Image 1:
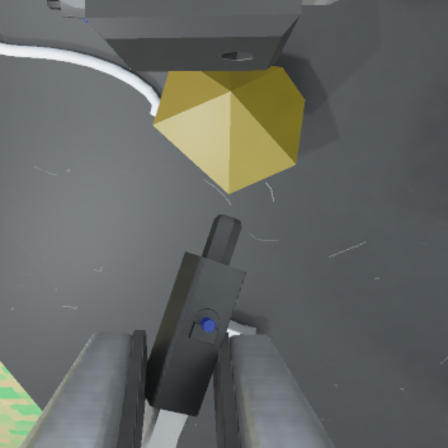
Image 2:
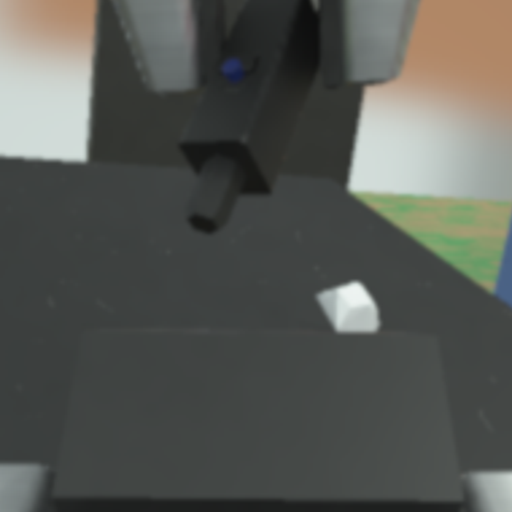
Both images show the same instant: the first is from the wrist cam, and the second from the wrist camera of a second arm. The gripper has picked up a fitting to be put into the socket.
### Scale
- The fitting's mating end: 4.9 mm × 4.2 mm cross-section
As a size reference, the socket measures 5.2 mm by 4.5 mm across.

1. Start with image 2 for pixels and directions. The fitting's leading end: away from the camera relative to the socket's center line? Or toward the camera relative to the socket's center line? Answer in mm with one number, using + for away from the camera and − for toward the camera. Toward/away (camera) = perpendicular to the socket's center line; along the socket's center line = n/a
2

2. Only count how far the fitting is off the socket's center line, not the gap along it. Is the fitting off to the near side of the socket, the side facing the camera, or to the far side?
far

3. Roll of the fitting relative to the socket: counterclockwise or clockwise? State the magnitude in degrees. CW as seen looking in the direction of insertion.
21° clockwise

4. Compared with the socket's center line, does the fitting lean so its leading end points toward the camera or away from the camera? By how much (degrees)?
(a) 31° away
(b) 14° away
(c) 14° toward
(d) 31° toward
b

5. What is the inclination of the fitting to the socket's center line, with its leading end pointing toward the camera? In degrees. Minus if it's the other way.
-14

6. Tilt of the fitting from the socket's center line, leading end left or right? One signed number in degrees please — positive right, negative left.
-16

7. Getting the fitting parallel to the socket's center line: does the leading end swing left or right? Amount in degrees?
16° right
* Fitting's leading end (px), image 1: (229, 217)
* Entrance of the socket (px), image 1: (237, 56)
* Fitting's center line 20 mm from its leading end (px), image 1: (191, 330)
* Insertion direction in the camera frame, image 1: [0.01, -0.98, -0.20]
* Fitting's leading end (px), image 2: (202, 224)
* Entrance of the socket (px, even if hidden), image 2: (185, 399)
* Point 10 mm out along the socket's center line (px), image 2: (192, 312)
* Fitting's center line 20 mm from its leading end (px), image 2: (258, 90)
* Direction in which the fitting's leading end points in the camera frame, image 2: [-0.29, 0.83, -0.48]
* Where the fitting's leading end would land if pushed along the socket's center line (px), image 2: (188, 413)
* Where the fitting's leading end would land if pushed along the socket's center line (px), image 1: (235, 60)

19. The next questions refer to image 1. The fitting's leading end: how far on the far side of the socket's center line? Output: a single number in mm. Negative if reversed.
2

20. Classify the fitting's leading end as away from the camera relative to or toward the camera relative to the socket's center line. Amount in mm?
2 mm away
